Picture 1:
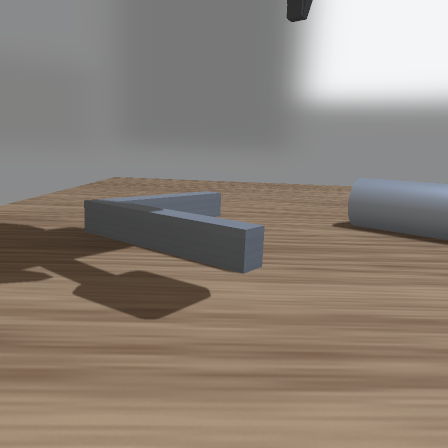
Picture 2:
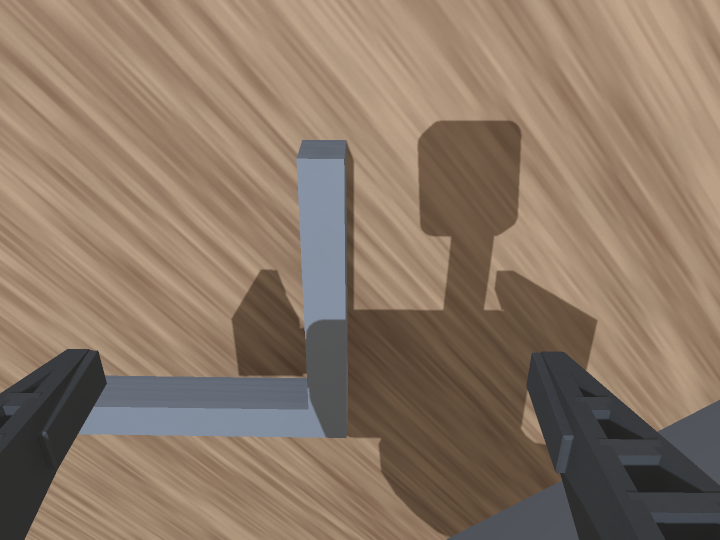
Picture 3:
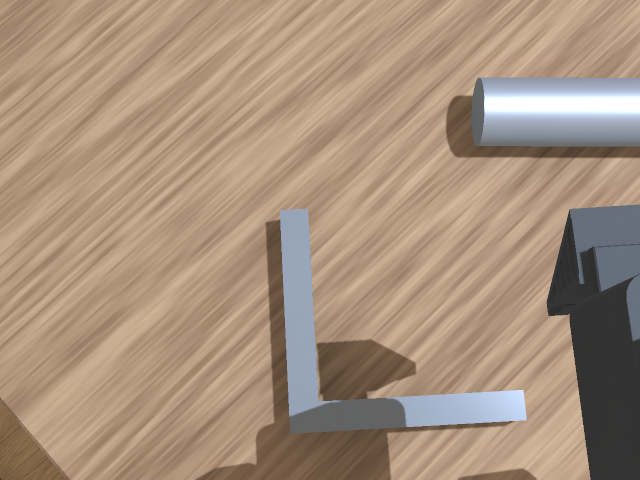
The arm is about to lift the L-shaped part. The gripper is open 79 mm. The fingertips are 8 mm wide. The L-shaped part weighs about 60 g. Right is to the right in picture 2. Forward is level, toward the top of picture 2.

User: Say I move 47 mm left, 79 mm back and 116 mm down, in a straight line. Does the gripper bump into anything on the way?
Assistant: Yes
